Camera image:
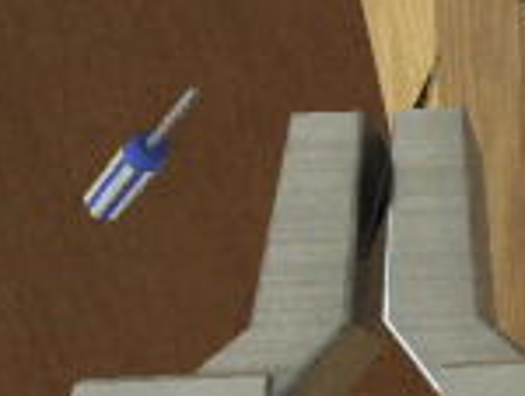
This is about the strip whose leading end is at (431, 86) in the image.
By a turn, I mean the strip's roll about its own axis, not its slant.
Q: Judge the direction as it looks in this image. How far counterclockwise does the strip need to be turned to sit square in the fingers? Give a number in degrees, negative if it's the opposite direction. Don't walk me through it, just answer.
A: 17
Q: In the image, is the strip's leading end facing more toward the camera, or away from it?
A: away
